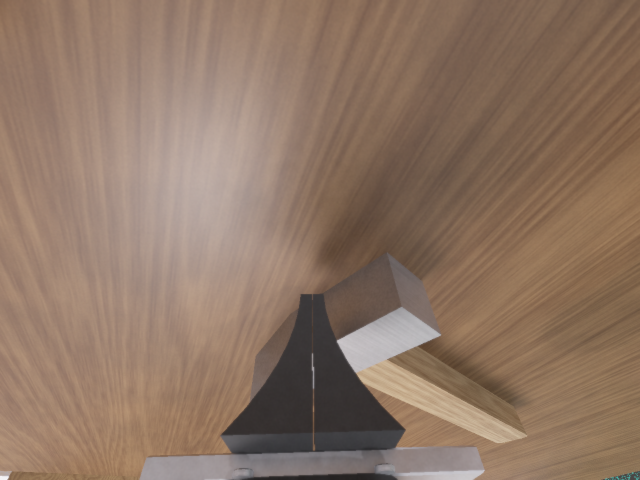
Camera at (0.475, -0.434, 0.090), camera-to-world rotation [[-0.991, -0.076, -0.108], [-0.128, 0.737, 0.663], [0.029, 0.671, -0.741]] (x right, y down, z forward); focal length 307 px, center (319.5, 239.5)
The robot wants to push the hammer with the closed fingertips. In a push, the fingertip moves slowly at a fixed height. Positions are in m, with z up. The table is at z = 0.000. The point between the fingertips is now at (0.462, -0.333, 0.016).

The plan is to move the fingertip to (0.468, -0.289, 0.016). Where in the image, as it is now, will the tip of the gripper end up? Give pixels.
(290, 356)

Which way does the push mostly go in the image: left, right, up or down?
down

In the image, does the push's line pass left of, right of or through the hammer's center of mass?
Left of it

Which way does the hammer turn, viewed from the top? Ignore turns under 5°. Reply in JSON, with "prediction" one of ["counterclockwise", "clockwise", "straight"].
{"prediction": "counterclockwise"}
